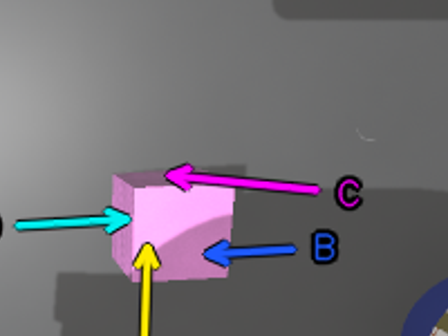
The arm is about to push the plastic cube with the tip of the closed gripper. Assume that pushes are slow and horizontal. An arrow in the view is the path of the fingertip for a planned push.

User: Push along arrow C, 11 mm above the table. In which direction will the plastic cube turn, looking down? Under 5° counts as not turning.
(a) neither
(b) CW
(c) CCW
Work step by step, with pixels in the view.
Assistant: The push goes from [316, 190] to [170, 175].
In the view, it goes mostly left.
The center of mass is at [167, 222]. Projected to the push's height, it's at [162, 219].
The push's line passes above the center of mass.
Pushing left, above the center of mass, turns it counterclockwise.
Answer: c
